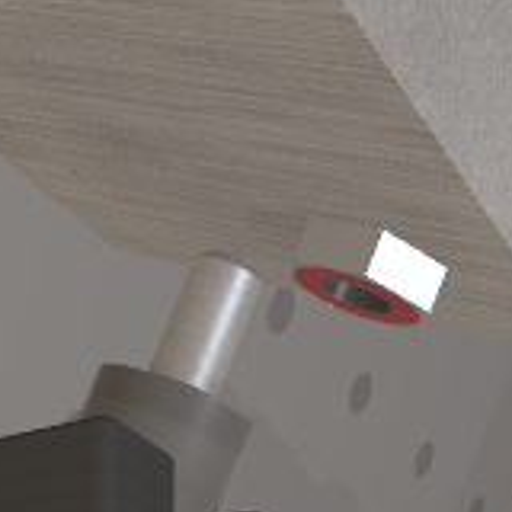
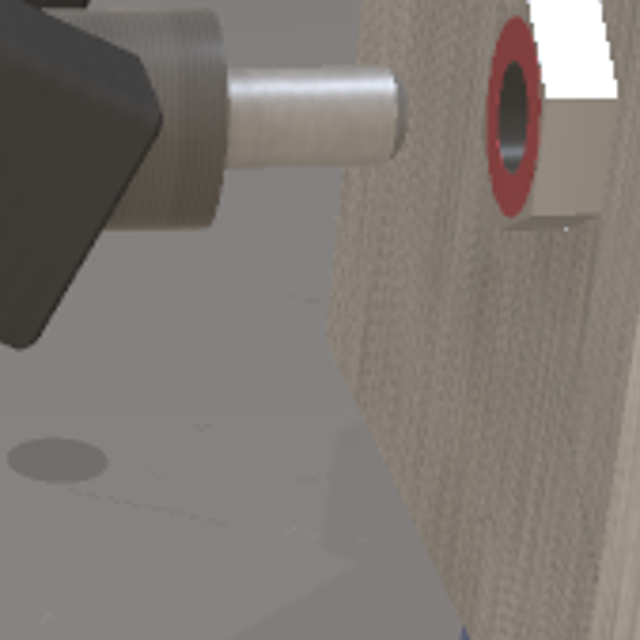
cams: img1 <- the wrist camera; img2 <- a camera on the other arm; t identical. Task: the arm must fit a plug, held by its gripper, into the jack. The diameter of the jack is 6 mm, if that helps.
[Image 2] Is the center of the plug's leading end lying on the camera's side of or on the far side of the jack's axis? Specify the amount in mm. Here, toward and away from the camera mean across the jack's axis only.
12.4 mm to the far side
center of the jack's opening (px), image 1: [356, 296]
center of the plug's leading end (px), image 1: [231, 262]
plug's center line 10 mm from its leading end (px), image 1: [181, 385]
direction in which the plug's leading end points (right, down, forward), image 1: [0.38, -0.92, 0.06]
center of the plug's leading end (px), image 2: [399, 115]
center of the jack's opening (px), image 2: [513, 117]
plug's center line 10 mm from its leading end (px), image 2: [223, 118]
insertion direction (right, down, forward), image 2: [1.00, -0.03, 0.03]
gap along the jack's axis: 3.1 mm
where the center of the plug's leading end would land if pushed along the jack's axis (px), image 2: [453, 114]
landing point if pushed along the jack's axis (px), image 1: [247, 224]
